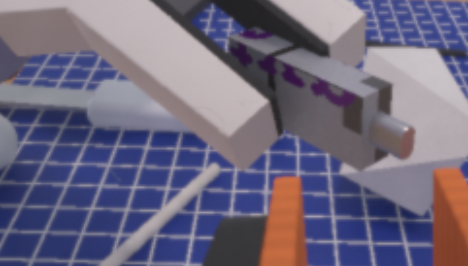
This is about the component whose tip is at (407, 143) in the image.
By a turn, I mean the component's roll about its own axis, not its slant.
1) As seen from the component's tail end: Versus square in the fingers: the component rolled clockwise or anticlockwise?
Anticlockwise
